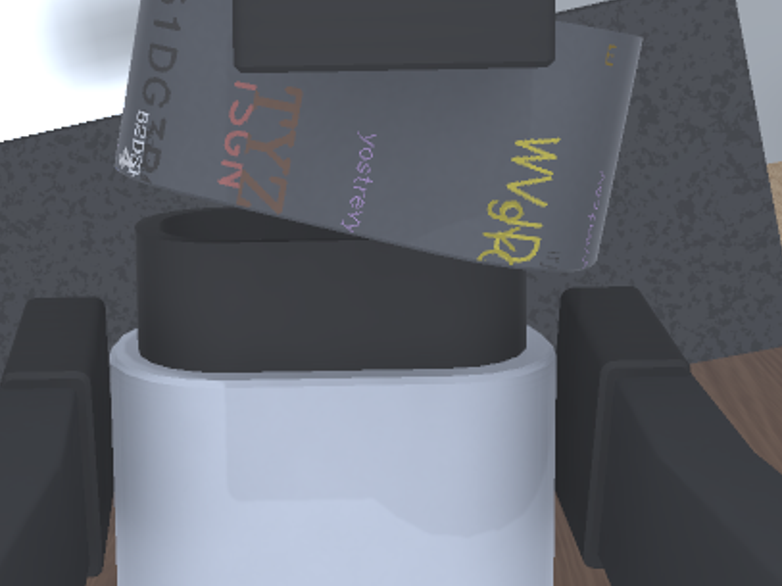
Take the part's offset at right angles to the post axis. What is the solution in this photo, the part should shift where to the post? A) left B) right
A
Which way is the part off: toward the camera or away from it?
Toward the camera, 17 mm.
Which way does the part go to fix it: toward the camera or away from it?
Away from the camera, 17 mm.
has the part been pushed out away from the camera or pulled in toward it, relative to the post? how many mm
pulled in toward the camera, 17 mm
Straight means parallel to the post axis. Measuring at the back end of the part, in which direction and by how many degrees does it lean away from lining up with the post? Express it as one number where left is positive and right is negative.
-10.7°
